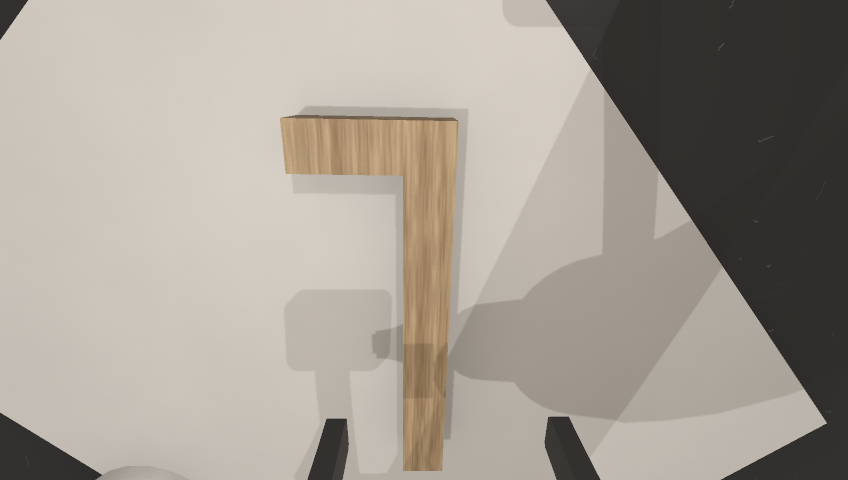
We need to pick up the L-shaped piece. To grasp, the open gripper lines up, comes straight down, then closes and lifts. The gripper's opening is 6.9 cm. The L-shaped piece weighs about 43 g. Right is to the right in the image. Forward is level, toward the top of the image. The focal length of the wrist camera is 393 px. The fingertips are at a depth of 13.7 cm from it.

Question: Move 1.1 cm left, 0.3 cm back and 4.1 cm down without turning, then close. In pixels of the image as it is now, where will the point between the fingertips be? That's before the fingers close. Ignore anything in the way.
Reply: [415, 361]

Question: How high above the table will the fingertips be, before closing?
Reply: 0.8 cm

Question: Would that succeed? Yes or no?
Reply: Yes

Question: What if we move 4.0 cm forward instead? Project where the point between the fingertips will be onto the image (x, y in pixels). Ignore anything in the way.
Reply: [450, 332]
